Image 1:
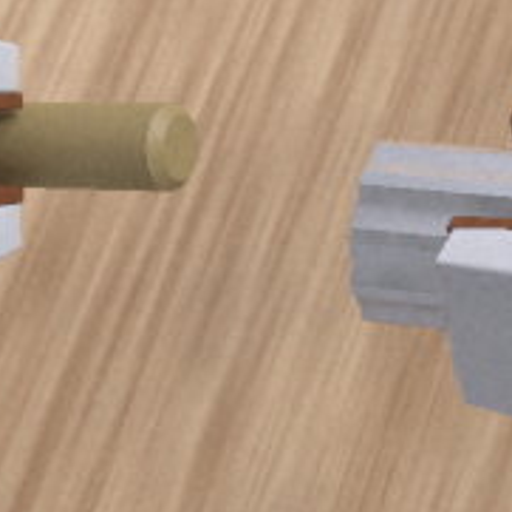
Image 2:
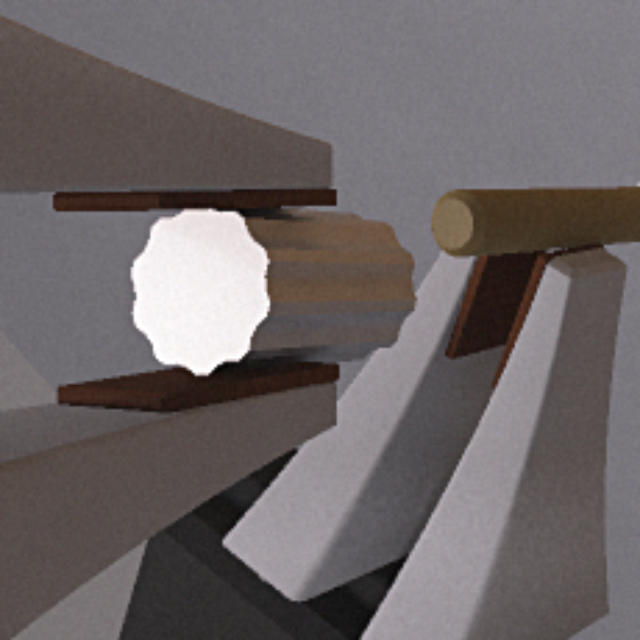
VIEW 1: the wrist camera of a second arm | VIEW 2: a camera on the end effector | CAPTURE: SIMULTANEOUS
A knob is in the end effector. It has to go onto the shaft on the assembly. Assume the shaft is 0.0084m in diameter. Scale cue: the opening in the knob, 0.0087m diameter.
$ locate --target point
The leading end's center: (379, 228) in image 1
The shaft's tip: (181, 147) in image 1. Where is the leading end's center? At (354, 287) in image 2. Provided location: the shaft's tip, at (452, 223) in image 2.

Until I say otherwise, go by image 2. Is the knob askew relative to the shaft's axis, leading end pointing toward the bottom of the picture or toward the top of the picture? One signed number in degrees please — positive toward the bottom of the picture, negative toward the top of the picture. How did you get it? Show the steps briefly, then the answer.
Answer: Leading end at (354, 287)
20 mm back along its center line: (222, 287)
If it were straight, that would be at (202, 303)
The difference has a component of 13.7 px toward the top of the picture
At about 10.79 px/mm, that's 13.7 / 10.79 = 1.3 mm
Its back end leans asin(1.3 / 20) = 4° that way, so its leading end points toward the bottom of the picture
Answer: 4

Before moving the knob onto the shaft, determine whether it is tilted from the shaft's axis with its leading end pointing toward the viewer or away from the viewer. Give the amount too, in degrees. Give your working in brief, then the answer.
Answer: If it were straight, the knob would be seen about 43° from end-on
It's seen about 36° from end-on
Its back end leans 43 - 36 = 7° toward the viewer, so its leading end points away from the viewer
Answer: away, 7 degrees

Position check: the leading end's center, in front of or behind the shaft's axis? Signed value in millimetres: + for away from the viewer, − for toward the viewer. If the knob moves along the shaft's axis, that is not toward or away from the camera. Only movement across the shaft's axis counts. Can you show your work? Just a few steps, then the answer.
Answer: Image 2: leading end at (354, 287), shaft at (452, 223)
Image 1: leading end at (379, 228), shaft at (181, 147)
Let g be the gap along the axis, d the offset away from image 2's camera, and s the offset downward in image 2
s ≈ 6.3 mm
In image 2 it looks 10.5 mm out along the axis: 0.62 g + 0.78 d - 0.02 s = 10.5
In image 1 it looks 16.7 mm out along the axis: 0.84 g - 0.31 d - 0.44 s = 16.7
Solving: g = 21.8 mm, d = -3.7 mm
Answer: -3.7

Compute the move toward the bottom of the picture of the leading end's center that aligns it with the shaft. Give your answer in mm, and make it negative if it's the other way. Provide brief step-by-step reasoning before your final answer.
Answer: Leading end at (354, 287), shaft at (452, 223)
Gap along the axis ≈ 21.7 mm
Pushed straight on, it lands at (481, 273)
Its miss has a component of 51.7 px toward the bottom of the picture
Scale that way ≈ 8.22 px/mm
Offset = 51.7 / 8.22 = 6.3 mm
Answer: -6.3

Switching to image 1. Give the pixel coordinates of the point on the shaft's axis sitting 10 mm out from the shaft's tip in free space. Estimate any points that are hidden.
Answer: (276, 148)

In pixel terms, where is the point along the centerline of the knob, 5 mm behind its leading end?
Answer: (435, 234)

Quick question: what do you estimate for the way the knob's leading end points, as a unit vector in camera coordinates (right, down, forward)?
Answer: [-0.97, -0.06, 0.22]

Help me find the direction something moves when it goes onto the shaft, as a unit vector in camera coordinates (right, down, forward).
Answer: [-0.94, 0.01, 0.34]

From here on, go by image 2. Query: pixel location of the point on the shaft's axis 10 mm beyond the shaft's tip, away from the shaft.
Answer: (397, 226)

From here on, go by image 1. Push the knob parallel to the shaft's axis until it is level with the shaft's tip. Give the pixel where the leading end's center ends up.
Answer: (161, 220)

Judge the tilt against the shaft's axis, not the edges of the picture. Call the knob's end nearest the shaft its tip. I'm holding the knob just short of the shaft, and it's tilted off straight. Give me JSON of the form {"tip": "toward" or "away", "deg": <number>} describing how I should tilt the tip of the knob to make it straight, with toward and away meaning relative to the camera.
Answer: {"tip": "away", "deg": 7}
